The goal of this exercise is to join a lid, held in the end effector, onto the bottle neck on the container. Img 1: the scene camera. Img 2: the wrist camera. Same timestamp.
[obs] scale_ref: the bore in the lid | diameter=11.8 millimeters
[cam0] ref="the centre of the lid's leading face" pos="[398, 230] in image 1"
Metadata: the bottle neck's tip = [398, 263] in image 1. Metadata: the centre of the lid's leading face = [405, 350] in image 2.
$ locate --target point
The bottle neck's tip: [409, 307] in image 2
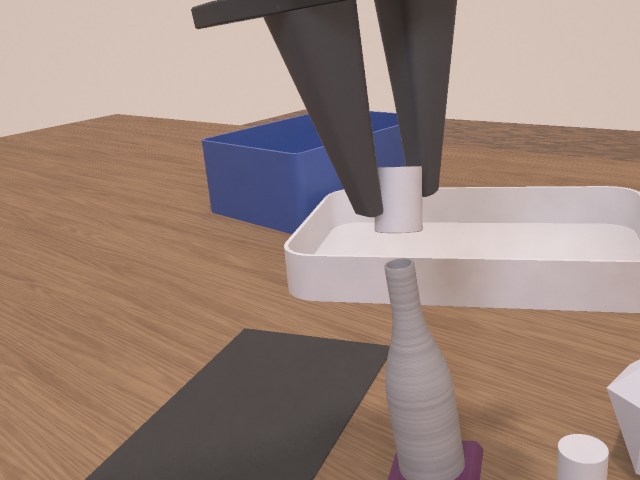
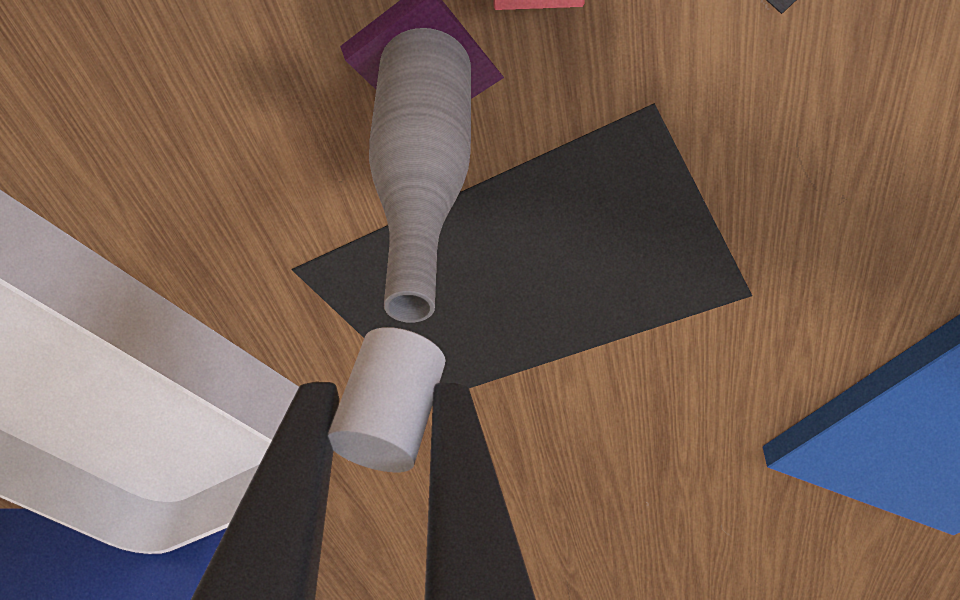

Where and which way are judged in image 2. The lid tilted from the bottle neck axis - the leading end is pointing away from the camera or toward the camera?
toward
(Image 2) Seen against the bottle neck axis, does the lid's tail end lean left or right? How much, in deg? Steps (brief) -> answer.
Leading end at [405, 350]
20 mm back along its center line: [372, 445]
If it were straight, that would be at [398, 444]
The difference has a component of 26.0 px left
At about 5.71 px/mm, that's 26.0 / 5.71 = 4.6 mm
Its tail end leans asin(4.6 / 20) = 13° that way, so its leading end points right
Answer: left, 13 degrees
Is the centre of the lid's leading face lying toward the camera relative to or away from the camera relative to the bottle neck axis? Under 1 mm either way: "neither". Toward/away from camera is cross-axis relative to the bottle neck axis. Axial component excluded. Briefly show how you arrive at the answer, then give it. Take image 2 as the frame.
Image 2: leading end at [405, 350], bottle neck at [409, 307]
Image 1: leading end at [398, 230], bottle neck at [398, 263]
Let g be the gap along the axis, d the offset away from image 2's camera, and s the offset to the right in image 2
s ≈ -0.2 mm
In image 2 it looks 8.2 mm out along the axis: 0.79 g + 0.61 d = 8.2
In image 1 it looks 1.7 mm across the axis (right is positive): -0.53 d - 0.85 s = 1.7
Solving: g = 12.6 mm, d = -2.9 mm
Answer: toward
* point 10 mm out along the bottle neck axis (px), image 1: [394, 236]
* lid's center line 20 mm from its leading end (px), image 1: [397, 171]
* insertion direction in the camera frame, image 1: [0.18, 0.94, 0.29]
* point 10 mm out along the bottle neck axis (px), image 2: [406, 347]
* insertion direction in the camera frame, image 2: [0.00, -0.78, 0.62]
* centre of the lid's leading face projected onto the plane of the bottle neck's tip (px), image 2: [408, 299]
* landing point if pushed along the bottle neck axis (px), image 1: [404, 265]
